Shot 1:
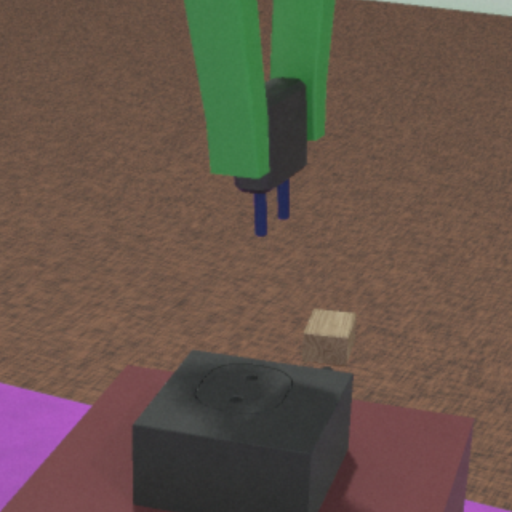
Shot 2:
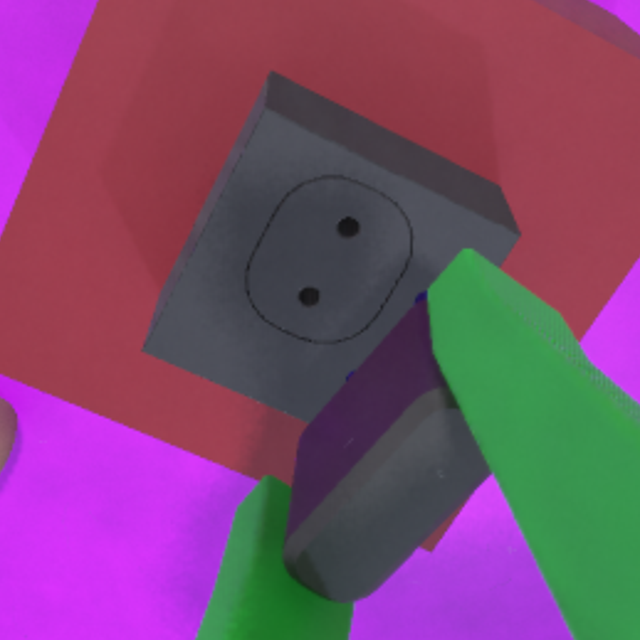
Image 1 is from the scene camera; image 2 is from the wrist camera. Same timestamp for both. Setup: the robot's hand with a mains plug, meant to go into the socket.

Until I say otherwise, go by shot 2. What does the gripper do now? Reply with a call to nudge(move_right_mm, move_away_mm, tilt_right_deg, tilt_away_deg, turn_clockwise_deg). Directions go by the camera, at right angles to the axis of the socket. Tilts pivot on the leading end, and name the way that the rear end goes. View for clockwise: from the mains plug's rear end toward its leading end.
nudge(-11.3, 9.9, 3, 2, -9)
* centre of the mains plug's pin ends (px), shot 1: (272, 226)
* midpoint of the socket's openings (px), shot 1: (244, 387)
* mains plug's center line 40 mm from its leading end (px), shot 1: (270, 114)
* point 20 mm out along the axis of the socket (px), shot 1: (245, 337)
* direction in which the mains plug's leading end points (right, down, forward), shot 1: [0.04, 0.90, 0.43]
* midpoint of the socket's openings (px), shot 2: (328, 263)
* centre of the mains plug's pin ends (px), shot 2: (392, 341)
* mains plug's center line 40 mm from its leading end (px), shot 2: (393, 472)
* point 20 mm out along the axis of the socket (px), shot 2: (329, 302)
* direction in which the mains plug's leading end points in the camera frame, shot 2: [0.04, -0.42, 0.91]
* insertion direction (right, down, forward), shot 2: [-0.01, -0.44, 0.90]
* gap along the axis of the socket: 57 mm
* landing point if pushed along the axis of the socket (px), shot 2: (376, 218)
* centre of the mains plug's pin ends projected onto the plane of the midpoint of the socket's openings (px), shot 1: (266, 373)
